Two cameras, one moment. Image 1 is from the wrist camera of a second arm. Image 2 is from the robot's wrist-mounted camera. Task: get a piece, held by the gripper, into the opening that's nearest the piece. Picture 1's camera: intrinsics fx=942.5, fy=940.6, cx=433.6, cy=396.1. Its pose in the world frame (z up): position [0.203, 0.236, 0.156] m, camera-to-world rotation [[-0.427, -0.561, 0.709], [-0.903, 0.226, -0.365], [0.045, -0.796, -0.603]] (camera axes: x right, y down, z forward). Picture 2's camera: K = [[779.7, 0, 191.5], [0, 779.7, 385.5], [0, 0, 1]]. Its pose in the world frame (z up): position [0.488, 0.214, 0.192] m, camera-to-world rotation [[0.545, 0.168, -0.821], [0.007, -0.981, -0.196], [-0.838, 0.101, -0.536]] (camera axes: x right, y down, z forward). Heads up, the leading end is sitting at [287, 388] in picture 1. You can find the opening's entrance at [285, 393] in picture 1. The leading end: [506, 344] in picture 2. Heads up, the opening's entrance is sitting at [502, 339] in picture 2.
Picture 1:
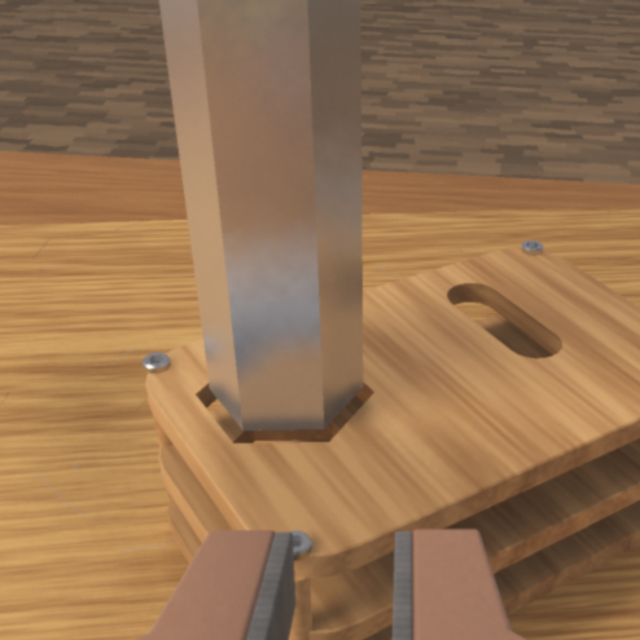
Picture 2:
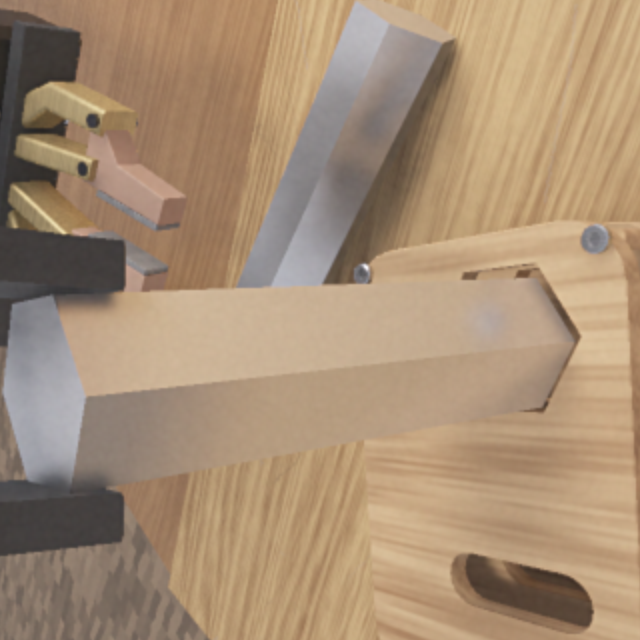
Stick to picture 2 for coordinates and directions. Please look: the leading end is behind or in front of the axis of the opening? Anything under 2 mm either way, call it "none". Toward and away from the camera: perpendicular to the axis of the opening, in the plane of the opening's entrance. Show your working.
Picture 2: leading end at [506, 344], opening at [502, 339]
Picture 1: leading end at [287, 388], opening at [285, 393]
Let g be the gap along the axis, d the offset away from picture 2's camera, and s the offset downward in picture 2
s ≈ 1.2 mm
In picture 2 it looks -0.9 mm out along the axis: 0.58 g + 0.81 d = -0.9
In picture 1 it looks 1.2 mm out along the axis: 0.8 g - 0.53 d + 0.29 s = 1.2
Solving: g = 0.2 mm, d = -1.3 mm
=> none
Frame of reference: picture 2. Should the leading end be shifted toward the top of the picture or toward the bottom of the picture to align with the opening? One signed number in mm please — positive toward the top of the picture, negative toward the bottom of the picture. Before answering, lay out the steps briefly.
Leading end at [506, 344], opening at [502, 339]
Gap along the axis ≈ 0.2 mm
Pushed straight in, it lands at [507, 344]
Its miss has a component of 4.7 px toward the bottom of the picture
Scale that way ≈ 4.1 px/mm
Offset = 4.7 / 4.1 = 1.1 mm
=> 1.1
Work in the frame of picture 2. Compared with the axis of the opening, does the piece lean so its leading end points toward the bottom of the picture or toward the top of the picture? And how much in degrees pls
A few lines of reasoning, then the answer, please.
Leading end at [506, 344]
50 mm back along its center line: [357, 360]
If it were straight, that would be at [357, 361]
The difference has a component of 1.3 px toward the top of the picture
At about 4.8 px/mm, that's 1.3 / 4.8 = 0.3 mm
Its tail end leans asin(0.3 / 50) = 0° that way
=> 0 degrees
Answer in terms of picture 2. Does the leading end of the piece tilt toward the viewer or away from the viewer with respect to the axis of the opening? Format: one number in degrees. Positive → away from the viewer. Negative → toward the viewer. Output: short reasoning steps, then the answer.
If it were straight, the piece would be seen about 35° from end-on
It's seen about 35° from end-on
Its tail end leans 35 - 35 = 0°
=> 0
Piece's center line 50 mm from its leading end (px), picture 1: [273, 185]
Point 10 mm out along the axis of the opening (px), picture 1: [283, 357]
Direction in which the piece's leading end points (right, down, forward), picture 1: [-0.04, 0.79, 0.61]
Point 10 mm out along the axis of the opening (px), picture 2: [475, 342]
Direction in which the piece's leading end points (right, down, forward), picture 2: [0.84, -0.10, 0.54]
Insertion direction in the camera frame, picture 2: [0.84, -0.10, 0.54]
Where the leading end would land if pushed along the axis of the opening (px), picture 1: [287, 388]
